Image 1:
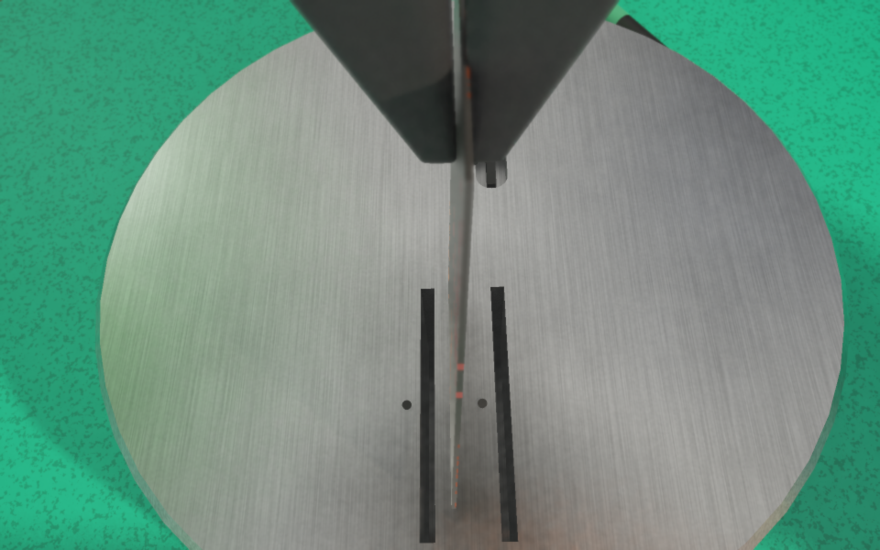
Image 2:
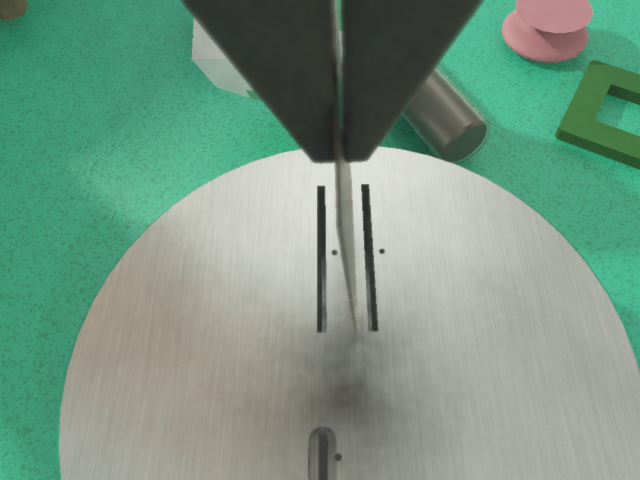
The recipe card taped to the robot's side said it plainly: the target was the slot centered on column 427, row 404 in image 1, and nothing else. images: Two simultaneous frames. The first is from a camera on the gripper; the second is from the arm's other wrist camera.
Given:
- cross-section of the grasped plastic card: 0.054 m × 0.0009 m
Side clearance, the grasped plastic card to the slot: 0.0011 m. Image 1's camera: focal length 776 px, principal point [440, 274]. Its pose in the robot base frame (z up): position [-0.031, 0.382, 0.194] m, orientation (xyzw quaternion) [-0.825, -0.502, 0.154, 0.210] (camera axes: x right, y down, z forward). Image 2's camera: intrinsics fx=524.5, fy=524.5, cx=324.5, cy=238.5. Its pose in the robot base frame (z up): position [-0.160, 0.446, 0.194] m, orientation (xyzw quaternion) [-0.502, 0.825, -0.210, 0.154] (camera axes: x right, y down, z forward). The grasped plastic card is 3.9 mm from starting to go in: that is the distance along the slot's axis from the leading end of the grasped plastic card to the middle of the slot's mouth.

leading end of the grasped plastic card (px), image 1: [451, 383]
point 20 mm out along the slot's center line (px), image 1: [421, 367]
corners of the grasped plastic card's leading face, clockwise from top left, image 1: [448, 285], [452, 285], [455, 502], [451, 502]
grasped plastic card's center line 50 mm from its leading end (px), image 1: [456, 222]
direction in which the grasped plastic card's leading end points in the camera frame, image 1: [0.00, 0.62, 0.79]
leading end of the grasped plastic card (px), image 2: [353, 254]
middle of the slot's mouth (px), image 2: [368, 251]
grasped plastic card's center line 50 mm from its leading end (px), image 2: [345, 182]
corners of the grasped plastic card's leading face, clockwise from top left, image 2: [349, 185], [352, 185], [358, 332], [355, 332]
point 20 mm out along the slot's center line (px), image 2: [370, 220]
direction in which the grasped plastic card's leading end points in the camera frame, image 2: [0.09, 0.37, 0.92]
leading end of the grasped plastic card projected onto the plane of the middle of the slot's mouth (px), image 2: [353, 260]
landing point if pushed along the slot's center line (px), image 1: [452, 390]
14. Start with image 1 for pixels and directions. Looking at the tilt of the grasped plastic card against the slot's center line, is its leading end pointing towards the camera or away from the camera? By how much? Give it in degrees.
towards, 8°
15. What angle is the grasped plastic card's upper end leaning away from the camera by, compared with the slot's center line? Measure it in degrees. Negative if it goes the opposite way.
8
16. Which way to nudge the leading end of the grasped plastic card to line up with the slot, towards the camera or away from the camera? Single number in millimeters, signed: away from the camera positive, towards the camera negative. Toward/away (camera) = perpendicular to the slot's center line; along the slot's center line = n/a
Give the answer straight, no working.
-3
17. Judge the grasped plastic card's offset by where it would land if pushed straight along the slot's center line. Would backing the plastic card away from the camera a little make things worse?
Yes
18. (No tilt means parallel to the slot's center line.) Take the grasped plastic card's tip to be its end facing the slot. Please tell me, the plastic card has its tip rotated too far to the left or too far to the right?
Too far to the left.
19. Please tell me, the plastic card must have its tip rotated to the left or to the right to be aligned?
To the right.
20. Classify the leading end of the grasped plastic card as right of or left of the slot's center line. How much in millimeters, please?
right, 6 mm
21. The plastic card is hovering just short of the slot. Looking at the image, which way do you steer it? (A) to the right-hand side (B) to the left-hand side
B
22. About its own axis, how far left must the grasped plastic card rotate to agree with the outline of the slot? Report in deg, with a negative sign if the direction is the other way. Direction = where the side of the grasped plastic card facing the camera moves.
0
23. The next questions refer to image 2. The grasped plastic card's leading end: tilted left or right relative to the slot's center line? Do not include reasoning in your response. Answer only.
right
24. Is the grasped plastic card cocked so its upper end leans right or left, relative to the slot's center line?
left
